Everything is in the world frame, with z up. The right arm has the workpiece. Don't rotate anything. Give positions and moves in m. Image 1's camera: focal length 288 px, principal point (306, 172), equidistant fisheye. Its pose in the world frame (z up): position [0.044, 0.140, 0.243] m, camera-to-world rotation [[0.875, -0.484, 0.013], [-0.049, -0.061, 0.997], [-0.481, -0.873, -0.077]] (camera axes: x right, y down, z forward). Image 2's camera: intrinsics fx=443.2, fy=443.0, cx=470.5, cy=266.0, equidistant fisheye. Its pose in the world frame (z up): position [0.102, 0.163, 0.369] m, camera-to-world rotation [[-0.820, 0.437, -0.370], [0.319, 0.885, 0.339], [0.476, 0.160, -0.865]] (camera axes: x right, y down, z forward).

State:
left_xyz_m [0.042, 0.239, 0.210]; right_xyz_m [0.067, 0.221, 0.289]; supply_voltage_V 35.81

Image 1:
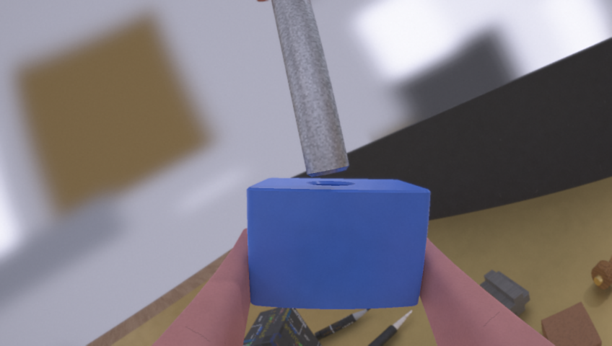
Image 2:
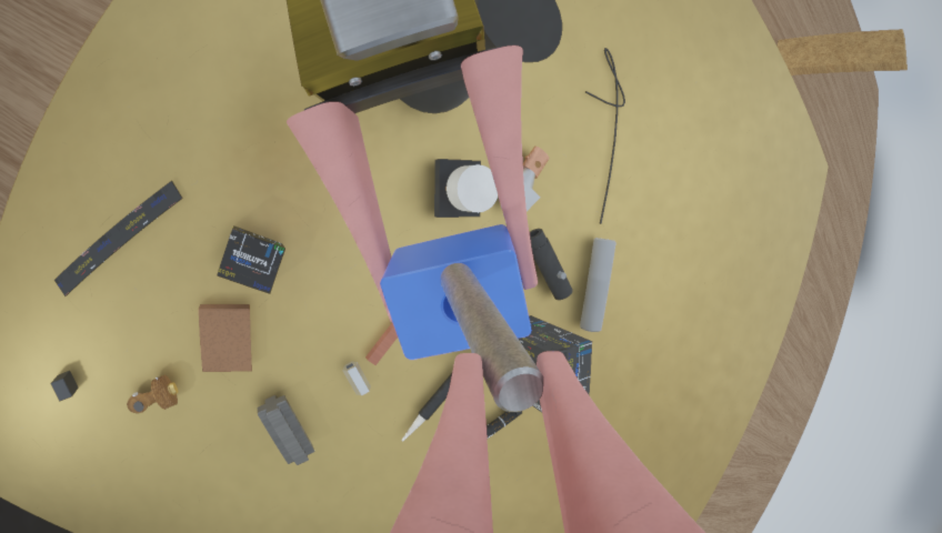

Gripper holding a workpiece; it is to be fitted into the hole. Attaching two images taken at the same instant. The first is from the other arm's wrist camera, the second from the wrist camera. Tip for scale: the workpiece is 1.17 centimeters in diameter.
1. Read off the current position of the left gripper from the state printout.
[0.042, 0.239, 0.210]
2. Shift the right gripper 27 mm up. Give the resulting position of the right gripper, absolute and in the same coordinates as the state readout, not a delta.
[0.067, 0.221, 0.316]
